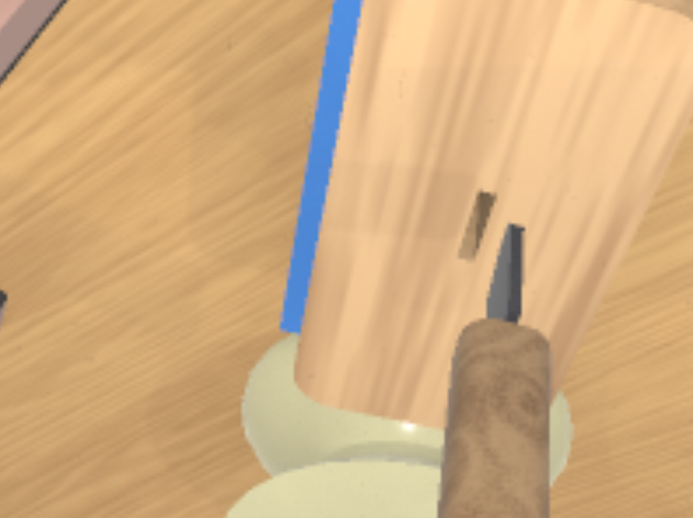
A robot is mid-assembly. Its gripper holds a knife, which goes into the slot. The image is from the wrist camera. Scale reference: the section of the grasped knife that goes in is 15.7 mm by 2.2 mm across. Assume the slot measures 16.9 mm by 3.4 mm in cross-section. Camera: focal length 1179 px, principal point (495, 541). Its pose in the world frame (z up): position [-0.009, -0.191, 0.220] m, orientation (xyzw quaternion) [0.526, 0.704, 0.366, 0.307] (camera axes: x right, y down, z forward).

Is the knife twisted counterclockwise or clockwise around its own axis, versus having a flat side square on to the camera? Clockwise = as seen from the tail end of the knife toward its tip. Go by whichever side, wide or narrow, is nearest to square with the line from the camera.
clockwise
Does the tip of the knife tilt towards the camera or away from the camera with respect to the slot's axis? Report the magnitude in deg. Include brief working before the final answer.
Tip at (506, 236)
50 mm back along its center line: (496, 427)
If it were straight, that would be at (492, 461)
The difference has a component of 31.2 px towards the camera
At about 4.03 px/mm, that's 31.2 / 4.03 = 7.7 mm
Its tail end leans asin(7.7 / 50) = 9° that way, so its tip points away from the camera
So: away, 9°
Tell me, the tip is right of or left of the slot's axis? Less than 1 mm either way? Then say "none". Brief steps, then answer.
Tip at (506, 236), slot at (476, 227)
Gap along the axis ≈ 7.4 mm
Pushed straight in, it lands at (508, 208)
Its miss has a component of 30.9 px right
Scale that way ≈ 5.47 px/mm
Offset = 30.9 / 5.47 = 5.6 mm
So: right
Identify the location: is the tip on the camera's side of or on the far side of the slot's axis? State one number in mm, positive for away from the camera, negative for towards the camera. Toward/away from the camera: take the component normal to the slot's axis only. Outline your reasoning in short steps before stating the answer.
Tip at (506, 236), slot at (476, 227)
Gap along the axis ≈ 7.4 mm
Pushed straight in, it lands at (508, 208)
Its miss has a component of 21.5 px towards the camera
Scale that way ≈ 4.23 px/mm
Offset = 21.5 / 4.23 = 5.1 mm
So: -5.1
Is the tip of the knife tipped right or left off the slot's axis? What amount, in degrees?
0°
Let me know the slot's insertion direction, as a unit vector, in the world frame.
[0.00, 0.00, -1.00]
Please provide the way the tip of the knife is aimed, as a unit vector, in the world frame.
[0.15, 0.03, -0.99]
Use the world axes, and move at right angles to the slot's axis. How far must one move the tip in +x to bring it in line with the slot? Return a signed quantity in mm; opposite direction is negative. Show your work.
Move right ≈ -5.6 mm, along [-0.20, 0.98, 0.00]
Move away from the camera ≈ 5.1 mm, along [0.98, 0.20, 0.00]
x: -5.6 × -0.2 + 5.1 × 0.98 = 6.1 mm
So: 6.1
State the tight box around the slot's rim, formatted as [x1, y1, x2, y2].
[456, 190, 496, 261]
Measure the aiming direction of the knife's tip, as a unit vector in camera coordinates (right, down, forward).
[0.04, -0.74, 0.67]
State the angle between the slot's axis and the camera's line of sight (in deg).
42°
